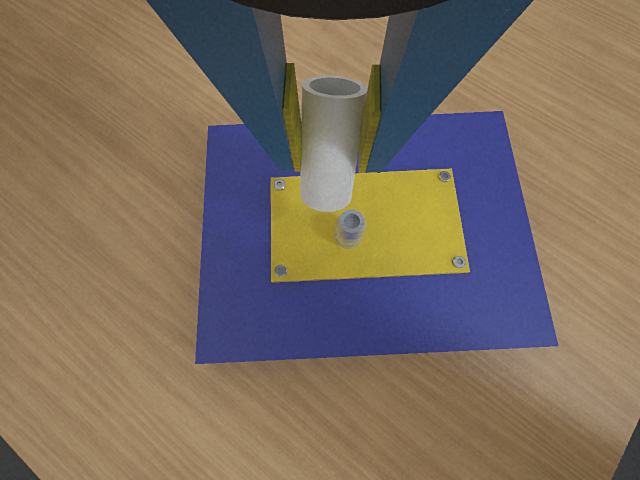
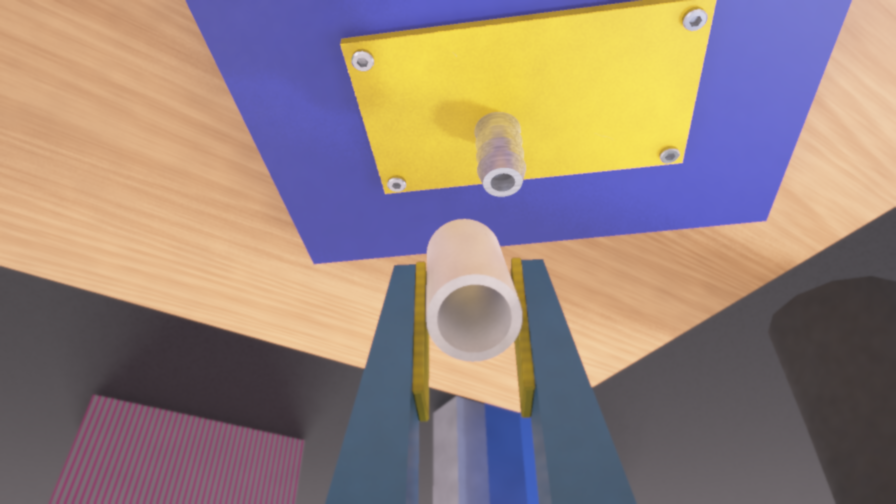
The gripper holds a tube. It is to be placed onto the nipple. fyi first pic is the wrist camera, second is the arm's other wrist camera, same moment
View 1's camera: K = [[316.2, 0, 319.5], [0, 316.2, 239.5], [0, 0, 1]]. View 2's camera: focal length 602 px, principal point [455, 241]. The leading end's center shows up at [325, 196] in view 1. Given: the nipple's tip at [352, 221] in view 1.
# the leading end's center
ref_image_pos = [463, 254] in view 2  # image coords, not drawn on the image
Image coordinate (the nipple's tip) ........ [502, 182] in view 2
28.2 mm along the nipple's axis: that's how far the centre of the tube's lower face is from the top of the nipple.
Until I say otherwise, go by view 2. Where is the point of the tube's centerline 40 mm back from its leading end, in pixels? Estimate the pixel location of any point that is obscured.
[474, 316]
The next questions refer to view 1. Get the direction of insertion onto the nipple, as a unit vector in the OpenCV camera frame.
[0.01, 0.27, 0.96]
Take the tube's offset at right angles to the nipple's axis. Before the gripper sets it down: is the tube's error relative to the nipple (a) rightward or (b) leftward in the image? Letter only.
b
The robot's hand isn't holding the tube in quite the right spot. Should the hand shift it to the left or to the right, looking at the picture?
It should shift it to the right.
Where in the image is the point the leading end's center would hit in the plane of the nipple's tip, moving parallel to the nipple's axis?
[325, 219]
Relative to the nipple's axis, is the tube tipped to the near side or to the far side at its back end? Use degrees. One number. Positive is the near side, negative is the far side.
-31
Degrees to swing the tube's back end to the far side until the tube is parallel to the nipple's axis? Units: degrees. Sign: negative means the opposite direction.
-31
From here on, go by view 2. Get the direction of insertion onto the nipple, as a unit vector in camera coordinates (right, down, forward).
[-0.02, -0.75, 0.66]
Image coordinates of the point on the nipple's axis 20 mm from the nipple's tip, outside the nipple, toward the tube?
[507, 230]
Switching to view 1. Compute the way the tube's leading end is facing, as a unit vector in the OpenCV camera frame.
[-0.05, 0.72, 0.69]
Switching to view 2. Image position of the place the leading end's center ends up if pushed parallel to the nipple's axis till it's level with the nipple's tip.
[461, 183]
